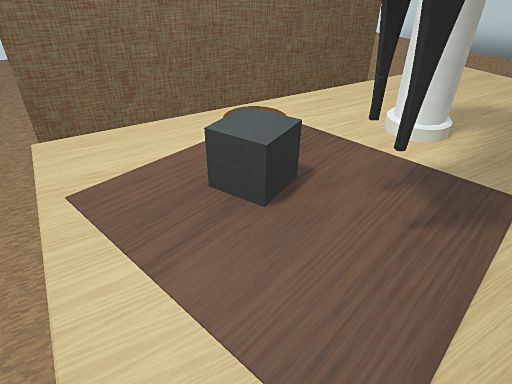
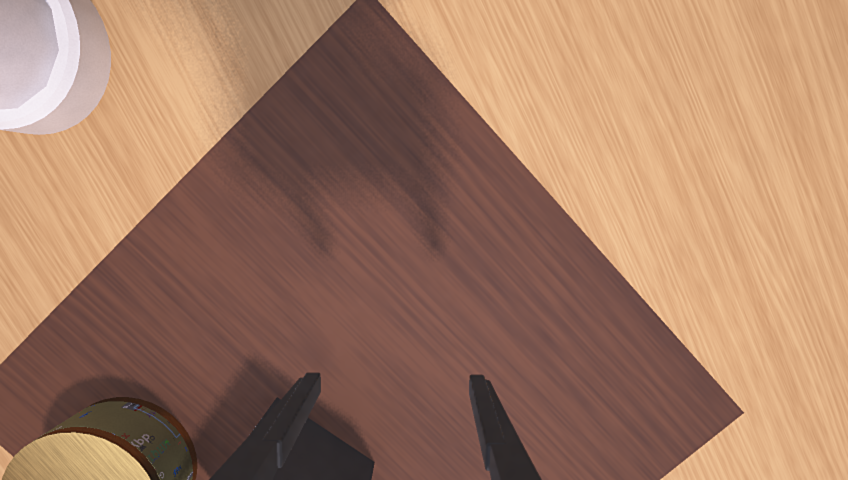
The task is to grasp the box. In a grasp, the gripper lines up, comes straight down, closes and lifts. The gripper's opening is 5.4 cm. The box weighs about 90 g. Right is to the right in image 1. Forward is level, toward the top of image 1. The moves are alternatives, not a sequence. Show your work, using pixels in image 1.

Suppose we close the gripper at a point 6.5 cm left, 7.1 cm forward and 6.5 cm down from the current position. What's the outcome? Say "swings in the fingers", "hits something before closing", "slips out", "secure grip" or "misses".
Open fingertips: (290, 149) and (298, 173)
Their height above the table: 2.2 cm
Way in: clear.
The fingers overlap it by 4.7 cm from their tips.
They meet a corner or a slope.
That's too steep for friction to hold.
Answer: slips out

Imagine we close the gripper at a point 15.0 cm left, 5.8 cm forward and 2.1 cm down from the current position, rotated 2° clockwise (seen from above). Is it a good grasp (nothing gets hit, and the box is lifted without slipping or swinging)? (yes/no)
Open fingertips: (216, 117) and (212, 138)
Their height above the table: 6.7 cm
Way in: clear.
The fingers overlap it by 0.2 cm from their tips.
They meet a corner or a slope.
That's too steep for friction to hold.
Answer: no

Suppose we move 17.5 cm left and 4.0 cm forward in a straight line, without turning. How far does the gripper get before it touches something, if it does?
Path of the gripper's tip: (385, 133) to (184, 113)
Height above the table: 8.8 cm to 8.8 cm
Nothing is in the way.
Answer: All the way
